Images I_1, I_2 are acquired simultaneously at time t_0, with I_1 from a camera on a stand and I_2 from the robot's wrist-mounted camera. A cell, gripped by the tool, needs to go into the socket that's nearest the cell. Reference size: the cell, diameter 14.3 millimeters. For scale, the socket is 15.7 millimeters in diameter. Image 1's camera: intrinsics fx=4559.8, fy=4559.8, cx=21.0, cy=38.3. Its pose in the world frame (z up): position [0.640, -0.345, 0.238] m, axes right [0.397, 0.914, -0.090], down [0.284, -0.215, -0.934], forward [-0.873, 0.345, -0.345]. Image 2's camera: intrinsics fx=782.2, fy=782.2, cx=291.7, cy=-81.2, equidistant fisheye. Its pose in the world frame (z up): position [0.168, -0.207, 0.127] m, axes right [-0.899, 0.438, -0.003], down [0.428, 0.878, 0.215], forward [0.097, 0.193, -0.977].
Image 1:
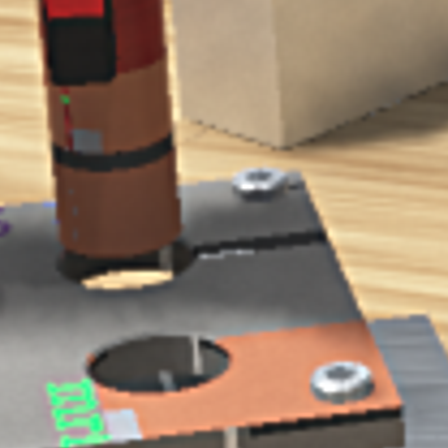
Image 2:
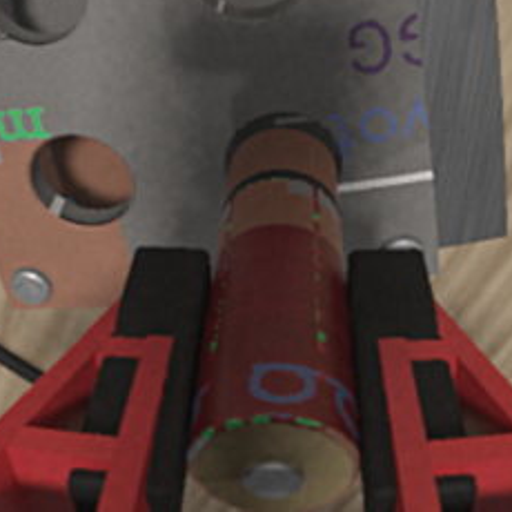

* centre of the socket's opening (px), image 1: (125, 258)
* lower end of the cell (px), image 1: (120, 235)
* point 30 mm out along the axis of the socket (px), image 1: (104, 14)
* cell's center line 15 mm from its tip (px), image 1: (109, 114)
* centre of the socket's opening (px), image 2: (282, 164)
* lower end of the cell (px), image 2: (282, 173)
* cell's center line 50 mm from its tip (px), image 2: (273, 471)
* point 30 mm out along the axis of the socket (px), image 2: (279, 304)
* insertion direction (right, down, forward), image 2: [0.00, -0.22, 0.98]
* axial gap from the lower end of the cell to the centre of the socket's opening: 2.9 mm
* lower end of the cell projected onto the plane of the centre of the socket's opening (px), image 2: (282, 162)
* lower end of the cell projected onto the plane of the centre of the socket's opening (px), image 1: (122, 258)

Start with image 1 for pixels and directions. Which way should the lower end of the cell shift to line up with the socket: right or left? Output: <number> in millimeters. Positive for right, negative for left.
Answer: 0.4

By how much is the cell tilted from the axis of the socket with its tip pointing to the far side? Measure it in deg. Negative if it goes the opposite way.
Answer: 0

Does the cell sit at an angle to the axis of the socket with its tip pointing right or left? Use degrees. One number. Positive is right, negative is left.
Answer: 0

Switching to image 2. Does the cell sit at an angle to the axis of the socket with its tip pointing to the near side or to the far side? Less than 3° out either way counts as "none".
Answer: none
